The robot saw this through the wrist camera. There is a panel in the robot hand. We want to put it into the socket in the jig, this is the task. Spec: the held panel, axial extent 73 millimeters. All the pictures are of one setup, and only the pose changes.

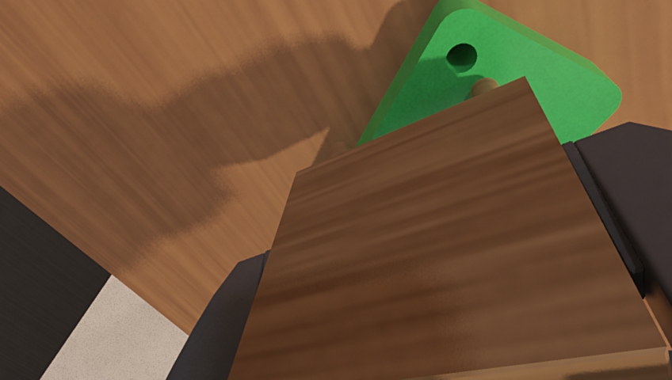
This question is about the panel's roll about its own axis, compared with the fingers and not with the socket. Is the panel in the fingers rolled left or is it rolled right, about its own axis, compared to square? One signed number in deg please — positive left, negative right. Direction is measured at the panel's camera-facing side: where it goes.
0
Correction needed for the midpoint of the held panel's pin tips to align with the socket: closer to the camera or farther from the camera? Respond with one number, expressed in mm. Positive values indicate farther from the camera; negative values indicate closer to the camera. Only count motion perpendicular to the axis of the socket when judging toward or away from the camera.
2.0
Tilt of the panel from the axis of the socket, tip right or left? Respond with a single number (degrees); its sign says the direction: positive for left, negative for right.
-2
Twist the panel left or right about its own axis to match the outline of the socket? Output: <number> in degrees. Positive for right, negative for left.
-35
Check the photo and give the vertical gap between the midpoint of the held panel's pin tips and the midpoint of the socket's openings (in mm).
1.0 mm

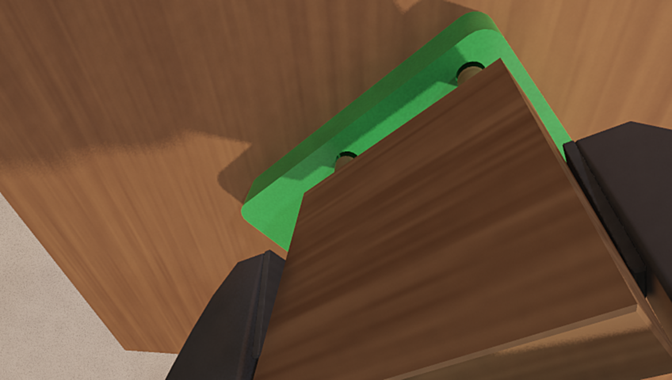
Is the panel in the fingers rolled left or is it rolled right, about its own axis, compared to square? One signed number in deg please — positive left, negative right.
12
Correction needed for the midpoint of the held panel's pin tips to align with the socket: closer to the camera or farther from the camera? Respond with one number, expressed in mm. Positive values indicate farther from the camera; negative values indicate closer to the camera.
-0.2
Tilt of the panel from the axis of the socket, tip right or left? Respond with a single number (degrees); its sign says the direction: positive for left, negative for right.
0
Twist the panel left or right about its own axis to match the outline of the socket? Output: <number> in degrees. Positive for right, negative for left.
0
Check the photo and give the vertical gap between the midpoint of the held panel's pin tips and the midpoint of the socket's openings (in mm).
1.3 mm

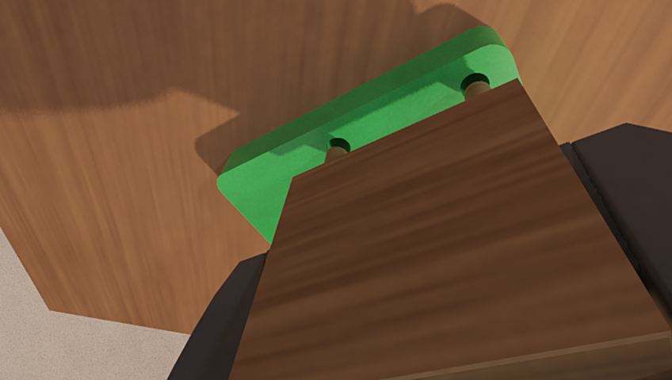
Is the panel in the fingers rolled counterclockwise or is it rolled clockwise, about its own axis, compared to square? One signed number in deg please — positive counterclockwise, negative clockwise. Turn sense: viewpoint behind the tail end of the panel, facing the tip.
0
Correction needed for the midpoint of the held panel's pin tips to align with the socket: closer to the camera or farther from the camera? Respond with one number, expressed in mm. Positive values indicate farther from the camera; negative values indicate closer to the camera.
0.0
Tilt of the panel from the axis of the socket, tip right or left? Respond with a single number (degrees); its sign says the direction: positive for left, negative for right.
0
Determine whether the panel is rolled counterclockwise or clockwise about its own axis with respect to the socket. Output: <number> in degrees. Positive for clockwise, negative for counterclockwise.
0
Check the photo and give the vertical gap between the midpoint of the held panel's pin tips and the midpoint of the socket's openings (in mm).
3.8 mm

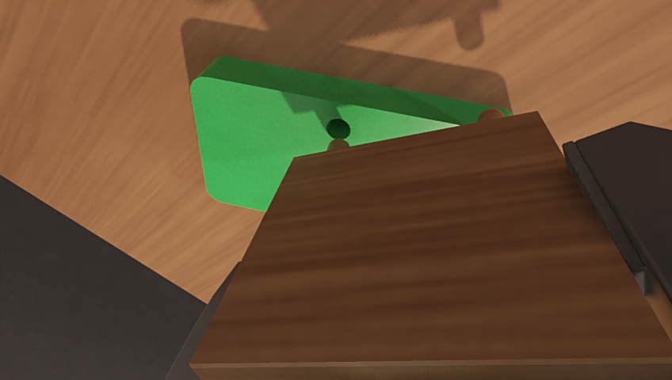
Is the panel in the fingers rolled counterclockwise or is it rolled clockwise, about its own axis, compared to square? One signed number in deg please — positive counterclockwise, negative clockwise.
-13
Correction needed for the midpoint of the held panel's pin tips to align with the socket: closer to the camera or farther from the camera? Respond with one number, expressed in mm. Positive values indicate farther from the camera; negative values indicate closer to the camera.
5.4
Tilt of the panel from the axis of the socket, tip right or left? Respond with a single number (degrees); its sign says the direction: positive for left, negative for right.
1
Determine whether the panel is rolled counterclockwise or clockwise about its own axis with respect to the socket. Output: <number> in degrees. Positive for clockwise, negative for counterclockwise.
-24
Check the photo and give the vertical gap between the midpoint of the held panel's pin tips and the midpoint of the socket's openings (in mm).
3.6 mm

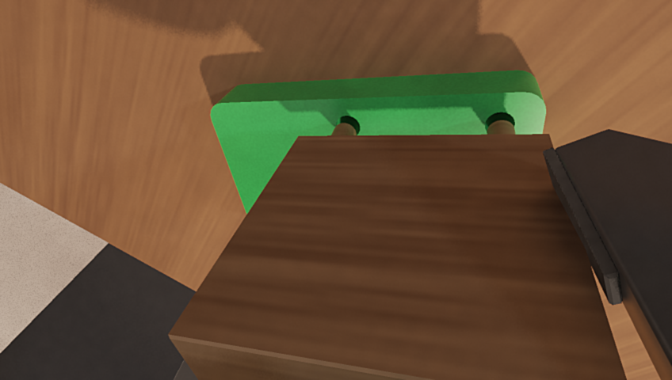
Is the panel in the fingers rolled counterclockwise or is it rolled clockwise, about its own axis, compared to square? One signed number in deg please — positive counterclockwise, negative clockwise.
-22
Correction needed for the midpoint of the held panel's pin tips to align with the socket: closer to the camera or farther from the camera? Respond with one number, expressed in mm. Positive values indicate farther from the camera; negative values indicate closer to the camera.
0.0
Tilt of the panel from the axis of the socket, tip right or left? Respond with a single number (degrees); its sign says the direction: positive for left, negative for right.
0
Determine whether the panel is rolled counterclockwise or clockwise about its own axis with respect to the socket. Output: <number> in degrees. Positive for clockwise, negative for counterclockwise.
0
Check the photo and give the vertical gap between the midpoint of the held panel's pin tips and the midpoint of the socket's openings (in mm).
3.2 mm

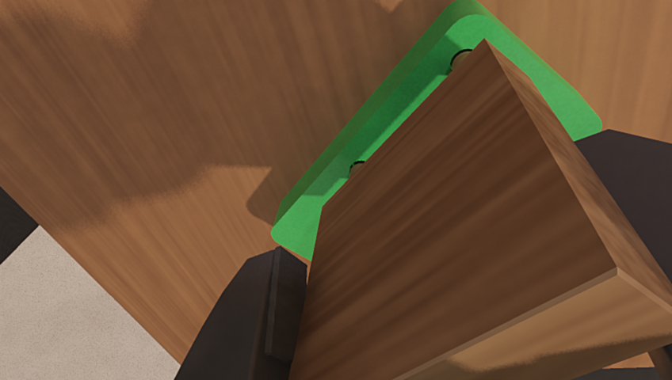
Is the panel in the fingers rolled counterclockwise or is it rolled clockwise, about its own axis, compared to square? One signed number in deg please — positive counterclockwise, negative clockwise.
24
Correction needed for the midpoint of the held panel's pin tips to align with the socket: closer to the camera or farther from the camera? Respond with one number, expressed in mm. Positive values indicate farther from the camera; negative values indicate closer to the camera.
0.1
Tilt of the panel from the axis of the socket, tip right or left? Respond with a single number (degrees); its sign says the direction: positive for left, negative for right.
0
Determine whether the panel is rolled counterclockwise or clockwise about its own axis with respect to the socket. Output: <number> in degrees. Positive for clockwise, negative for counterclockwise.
0
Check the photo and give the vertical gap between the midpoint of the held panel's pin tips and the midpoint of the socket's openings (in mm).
0.4 mm

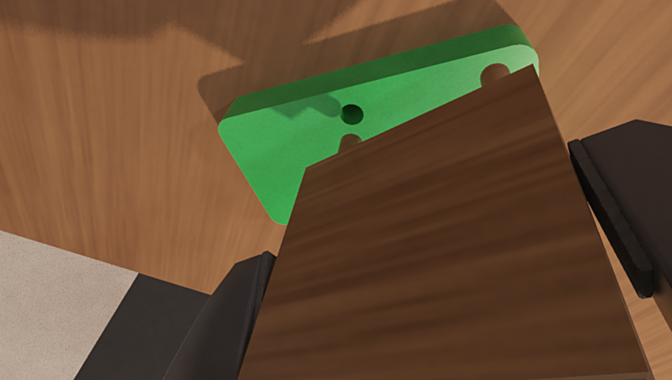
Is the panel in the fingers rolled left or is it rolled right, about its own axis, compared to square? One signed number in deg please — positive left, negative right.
4
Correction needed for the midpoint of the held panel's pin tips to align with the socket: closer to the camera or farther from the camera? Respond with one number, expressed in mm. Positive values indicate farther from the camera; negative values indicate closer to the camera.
2.5
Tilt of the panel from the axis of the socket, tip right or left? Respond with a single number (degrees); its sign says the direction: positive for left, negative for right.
-2
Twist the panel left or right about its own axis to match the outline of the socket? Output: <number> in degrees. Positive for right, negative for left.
17
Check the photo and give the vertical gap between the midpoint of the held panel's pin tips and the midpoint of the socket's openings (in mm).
11.0 mm

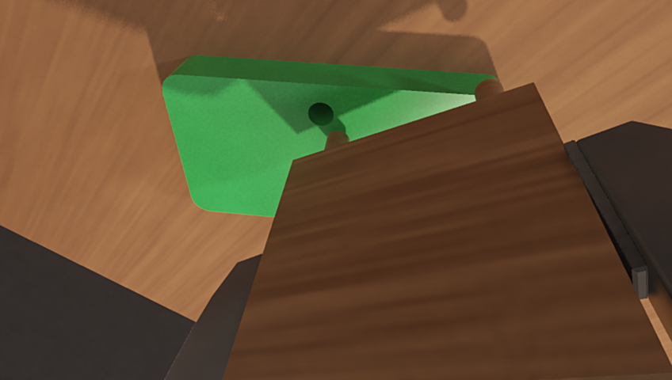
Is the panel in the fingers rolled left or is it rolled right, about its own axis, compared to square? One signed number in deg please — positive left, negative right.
-5
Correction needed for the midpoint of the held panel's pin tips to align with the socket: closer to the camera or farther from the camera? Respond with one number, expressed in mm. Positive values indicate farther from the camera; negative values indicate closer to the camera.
2.4
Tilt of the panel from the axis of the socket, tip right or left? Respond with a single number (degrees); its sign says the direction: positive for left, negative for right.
-2
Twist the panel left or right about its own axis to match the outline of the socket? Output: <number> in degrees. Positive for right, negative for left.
27
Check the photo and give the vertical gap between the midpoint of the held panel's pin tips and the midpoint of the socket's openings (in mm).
2.9 mm
